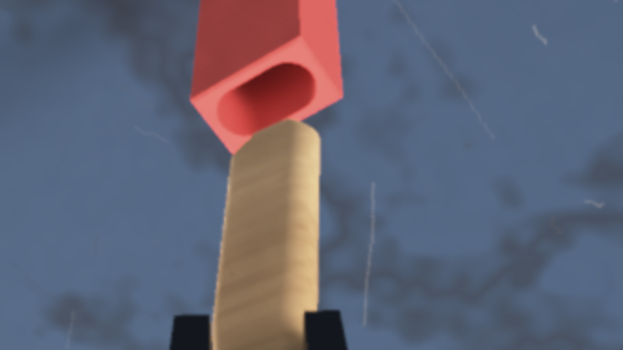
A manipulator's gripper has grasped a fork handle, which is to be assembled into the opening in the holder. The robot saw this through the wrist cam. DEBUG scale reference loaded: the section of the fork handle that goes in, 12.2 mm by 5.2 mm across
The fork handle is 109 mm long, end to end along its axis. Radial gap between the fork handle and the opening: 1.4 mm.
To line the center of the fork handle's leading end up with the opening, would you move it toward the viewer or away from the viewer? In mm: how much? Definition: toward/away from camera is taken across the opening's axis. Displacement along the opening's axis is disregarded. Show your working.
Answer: Leading end at (276, 135), opening at (266, 100)
Gap along the axis ≈ 12.1 mm
Pushed straight in, it lands at (276, 85)
Its miss has a component of 14.3 px toward the viewer
Scale that way ≈ 6.31 px/mm
Offset = 14.3 / 6.31 = 2.3 mm
=> Away, 2.3 mm
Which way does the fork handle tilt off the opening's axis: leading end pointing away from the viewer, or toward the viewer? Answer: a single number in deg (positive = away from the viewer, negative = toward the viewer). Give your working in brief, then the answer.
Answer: Leading end at (276, 135)
30 mm back along its center line: (266, 284)
If it were straight, that would be at (275, 286)
The difference has a component of 2.0 px toward the viewer
At about 6.78 px/mm, that's 2.0 / 6.78 = 0.3 mm
Its back end leans asin(0.3 / 30) = 1° that way, so its leading end points away from the viewer
=> 1
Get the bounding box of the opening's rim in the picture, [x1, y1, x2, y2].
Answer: [216, 62, 316, 136]
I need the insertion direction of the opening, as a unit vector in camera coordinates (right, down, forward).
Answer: [0.03, -0.70, 0.71]
